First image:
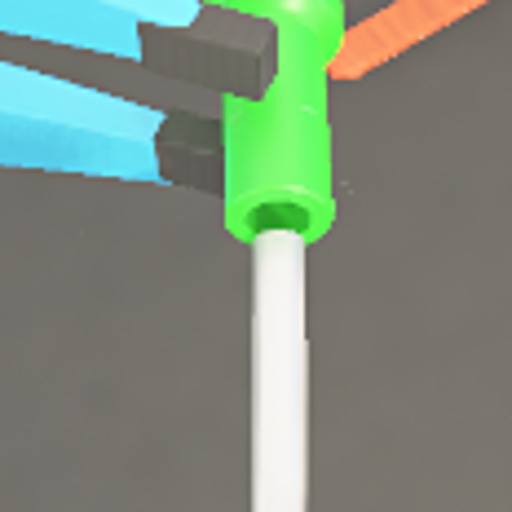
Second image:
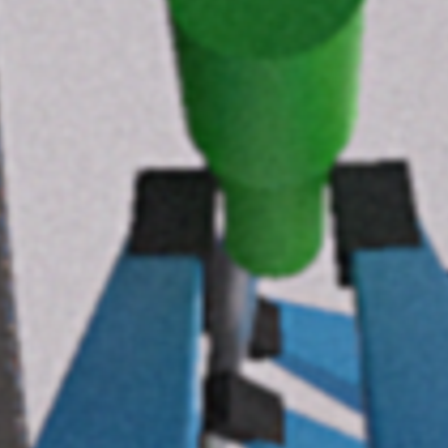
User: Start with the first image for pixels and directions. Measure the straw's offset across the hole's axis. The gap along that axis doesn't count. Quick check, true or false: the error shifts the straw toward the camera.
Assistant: False
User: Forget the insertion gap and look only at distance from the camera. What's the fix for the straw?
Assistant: Move it toward the camera.
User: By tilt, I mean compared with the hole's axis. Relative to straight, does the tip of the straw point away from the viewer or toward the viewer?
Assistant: toward
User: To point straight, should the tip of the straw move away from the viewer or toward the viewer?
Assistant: away
